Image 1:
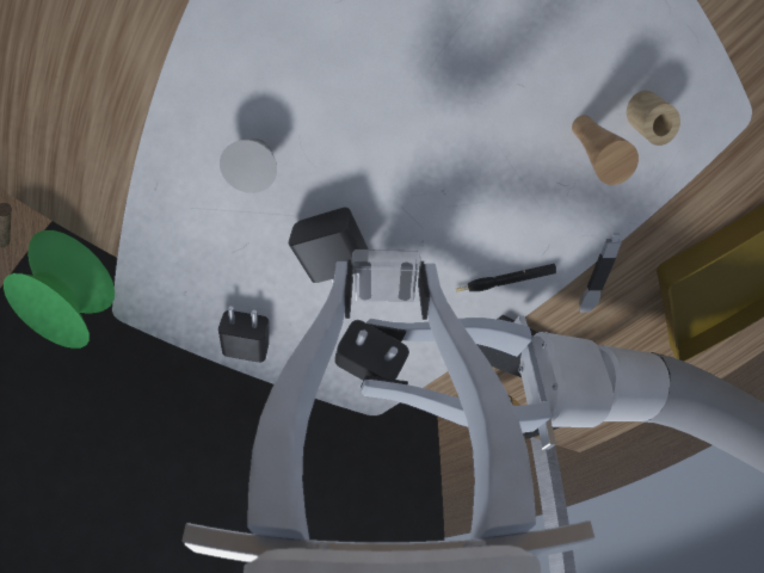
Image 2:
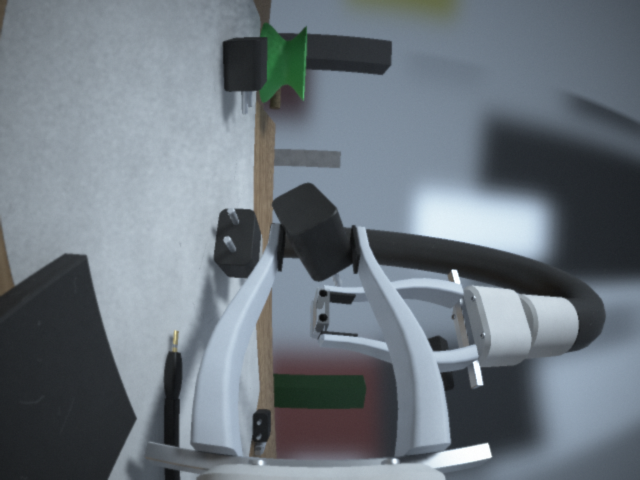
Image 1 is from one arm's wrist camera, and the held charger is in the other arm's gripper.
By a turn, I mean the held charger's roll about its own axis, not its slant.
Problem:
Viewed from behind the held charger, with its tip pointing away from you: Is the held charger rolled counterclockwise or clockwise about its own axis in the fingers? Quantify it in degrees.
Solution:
Counterclockwise, 24°

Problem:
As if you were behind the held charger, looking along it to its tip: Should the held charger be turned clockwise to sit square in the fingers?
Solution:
Yes

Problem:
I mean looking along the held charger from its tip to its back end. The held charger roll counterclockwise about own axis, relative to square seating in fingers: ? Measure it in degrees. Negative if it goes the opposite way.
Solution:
-24

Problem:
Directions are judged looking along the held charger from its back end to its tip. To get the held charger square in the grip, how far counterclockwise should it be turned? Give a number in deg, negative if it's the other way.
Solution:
-24
